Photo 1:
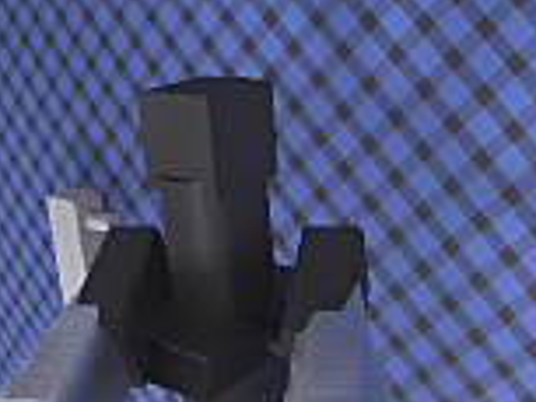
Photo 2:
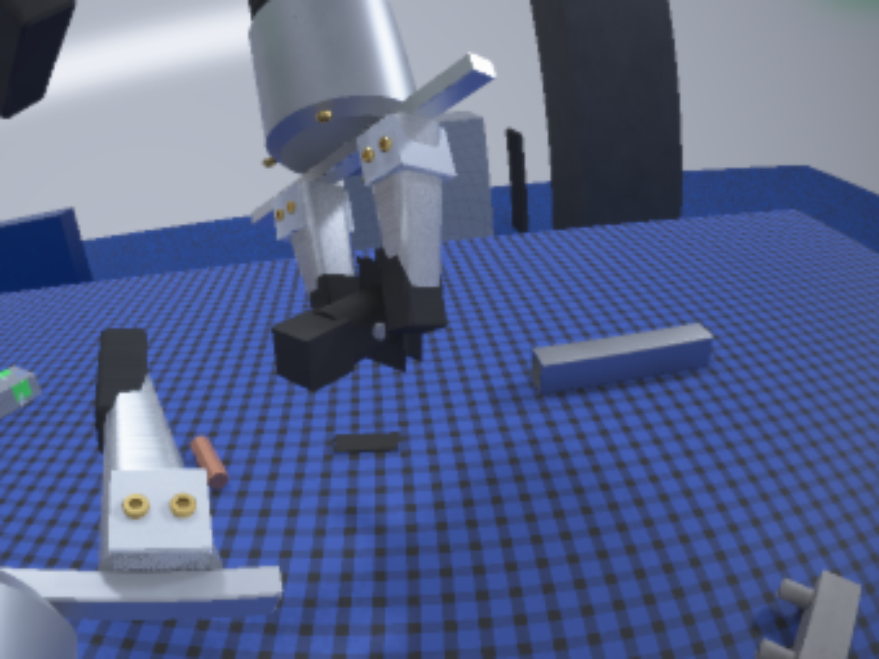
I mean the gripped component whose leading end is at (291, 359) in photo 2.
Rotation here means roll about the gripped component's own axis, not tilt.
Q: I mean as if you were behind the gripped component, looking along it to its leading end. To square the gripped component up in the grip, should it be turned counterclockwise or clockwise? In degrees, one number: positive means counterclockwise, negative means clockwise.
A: -26

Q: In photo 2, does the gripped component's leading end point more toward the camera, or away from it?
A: toward
